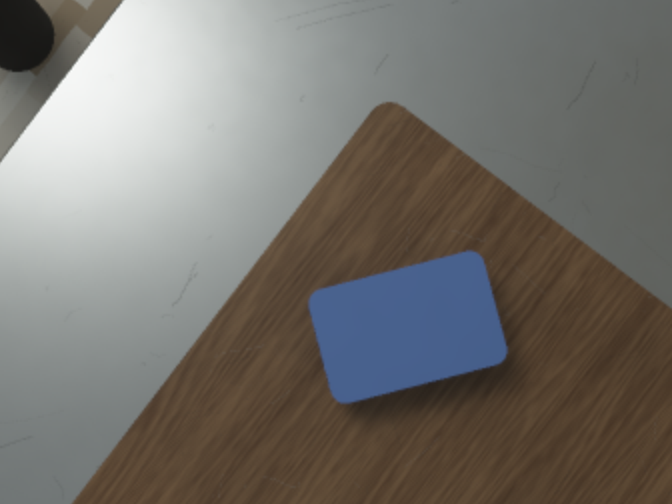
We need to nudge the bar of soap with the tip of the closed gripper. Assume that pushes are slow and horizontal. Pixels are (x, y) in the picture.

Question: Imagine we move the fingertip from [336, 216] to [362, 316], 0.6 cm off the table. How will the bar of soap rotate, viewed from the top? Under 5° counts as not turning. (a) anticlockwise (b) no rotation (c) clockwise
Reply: a
